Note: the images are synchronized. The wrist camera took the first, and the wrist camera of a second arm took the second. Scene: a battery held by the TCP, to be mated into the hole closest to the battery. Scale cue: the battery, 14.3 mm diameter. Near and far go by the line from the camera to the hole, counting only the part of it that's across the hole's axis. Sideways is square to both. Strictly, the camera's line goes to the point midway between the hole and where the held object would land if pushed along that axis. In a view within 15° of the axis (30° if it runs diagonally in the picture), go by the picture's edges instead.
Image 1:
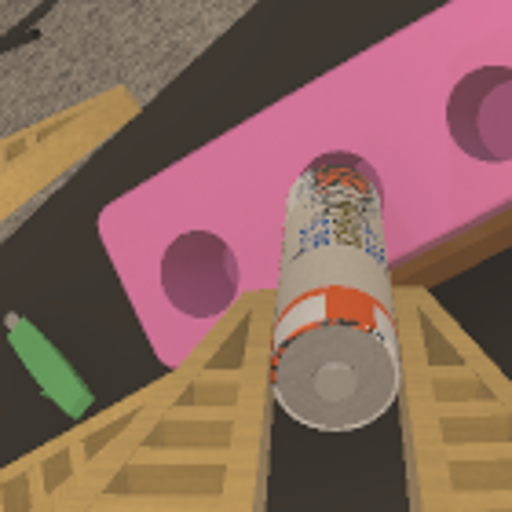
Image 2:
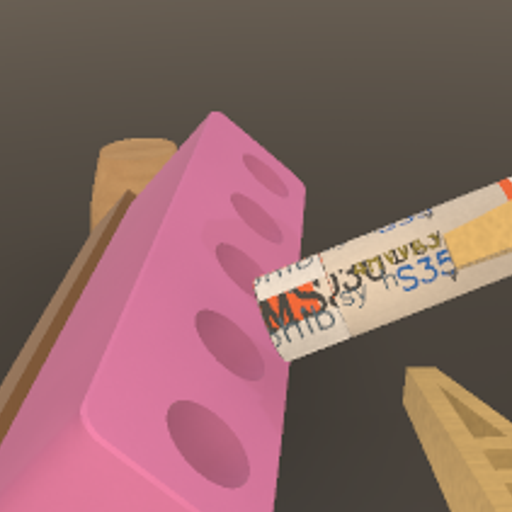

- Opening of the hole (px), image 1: [338, 197]
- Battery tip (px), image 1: [333, 207]
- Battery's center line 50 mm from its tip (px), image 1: [335, 378]
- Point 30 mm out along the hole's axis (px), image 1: [267, 204]
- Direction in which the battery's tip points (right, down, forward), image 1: [0.00, -0.41, 0.91]
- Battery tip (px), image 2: [269, 321]
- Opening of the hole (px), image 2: [230, 344]
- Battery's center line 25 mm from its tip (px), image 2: [415, 263]
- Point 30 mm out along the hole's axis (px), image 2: [359, 218]
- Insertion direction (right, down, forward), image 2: [-0.61, 0.63, 0.48]
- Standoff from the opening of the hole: 7.3 mm
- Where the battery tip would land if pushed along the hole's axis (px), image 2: [239, 349]
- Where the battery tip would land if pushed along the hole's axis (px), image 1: [347, 206]

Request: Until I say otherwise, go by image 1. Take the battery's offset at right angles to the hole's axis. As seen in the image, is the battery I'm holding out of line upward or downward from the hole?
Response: downward

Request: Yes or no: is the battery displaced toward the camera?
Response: Yes

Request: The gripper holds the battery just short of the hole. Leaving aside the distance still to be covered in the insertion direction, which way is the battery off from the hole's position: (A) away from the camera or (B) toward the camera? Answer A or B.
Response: B

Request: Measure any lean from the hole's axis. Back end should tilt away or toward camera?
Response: away

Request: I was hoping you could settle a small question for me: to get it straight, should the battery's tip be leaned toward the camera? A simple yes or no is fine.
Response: Yes

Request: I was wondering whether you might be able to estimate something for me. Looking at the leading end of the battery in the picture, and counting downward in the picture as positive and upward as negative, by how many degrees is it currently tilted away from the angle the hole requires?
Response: -21°

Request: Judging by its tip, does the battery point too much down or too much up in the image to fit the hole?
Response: up

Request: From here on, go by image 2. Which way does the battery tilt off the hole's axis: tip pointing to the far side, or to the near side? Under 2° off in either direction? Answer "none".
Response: Near side

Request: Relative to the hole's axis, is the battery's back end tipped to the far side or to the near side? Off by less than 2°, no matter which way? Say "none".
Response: Far side
